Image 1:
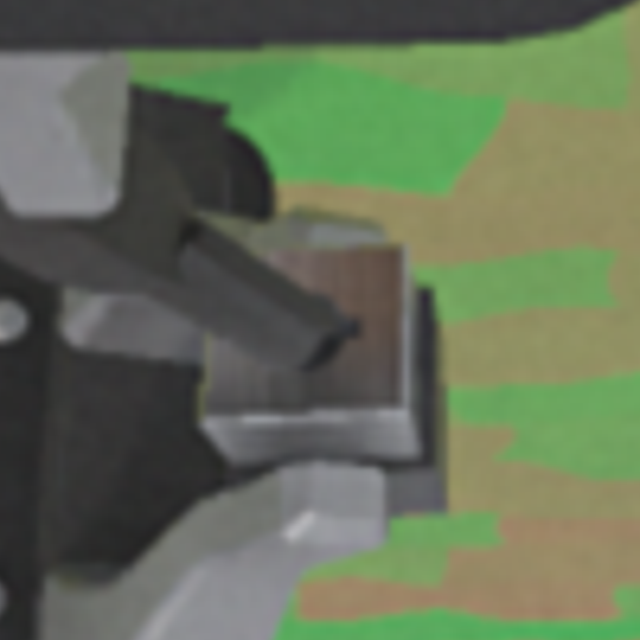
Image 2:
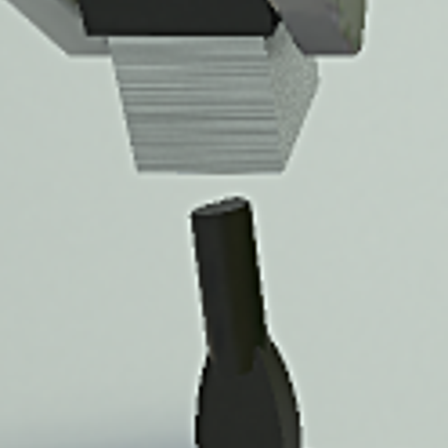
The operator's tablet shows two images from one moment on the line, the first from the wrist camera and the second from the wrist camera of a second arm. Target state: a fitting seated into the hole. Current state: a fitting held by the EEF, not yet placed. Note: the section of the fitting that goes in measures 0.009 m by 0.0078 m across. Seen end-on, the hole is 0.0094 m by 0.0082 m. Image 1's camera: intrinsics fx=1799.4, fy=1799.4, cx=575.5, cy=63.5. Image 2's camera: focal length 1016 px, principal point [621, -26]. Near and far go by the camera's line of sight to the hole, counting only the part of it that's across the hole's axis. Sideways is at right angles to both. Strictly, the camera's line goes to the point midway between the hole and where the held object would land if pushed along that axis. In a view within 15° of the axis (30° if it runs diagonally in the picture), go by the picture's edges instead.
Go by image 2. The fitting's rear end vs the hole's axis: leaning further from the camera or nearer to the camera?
Nearer

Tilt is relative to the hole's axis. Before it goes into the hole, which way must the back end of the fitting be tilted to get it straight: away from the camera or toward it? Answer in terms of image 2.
The back end must be tilted 24.8° away from the camera.

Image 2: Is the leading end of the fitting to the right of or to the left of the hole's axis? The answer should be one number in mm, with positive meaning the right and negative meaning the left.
-3.4

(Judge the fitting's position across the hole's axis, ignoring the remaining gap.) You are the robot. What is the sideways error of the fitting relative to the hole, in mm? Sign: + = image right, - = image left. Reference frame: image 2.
-3.4 mm

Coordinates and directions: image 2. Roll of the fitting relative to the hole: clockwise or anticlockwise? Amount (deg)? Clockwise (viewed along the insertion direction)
Clockwise, 1.3°
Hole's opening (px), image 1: [306, 330]
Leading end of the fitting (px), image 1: [288, 331]
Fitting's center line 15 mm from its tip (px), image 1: [195, 270]
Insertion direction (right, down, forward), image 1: [-0.01, 0.41, 0.91]
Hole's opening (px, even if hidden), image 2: [235, 127]
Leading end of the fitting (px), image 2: [220, 206]
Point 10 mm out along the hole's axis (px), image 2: [245, 189]
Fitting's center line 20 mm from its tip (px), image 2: [239, 351]
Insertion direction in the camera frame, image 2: [0.03, -0.90, -0.44]
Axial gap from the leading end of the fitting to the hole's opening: 12.9 mm
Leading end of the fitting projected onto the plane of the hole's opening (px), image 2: [206, 127]
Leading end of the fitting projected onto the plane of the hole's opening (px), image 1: [305, 367]

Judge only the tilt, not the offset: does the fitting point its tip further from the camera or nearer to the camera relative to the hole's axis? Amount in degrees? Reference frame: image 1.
Nearer, 16.9°

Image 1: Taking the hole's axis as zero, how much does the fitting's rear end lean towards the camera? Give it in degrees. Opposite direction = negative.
-16.9
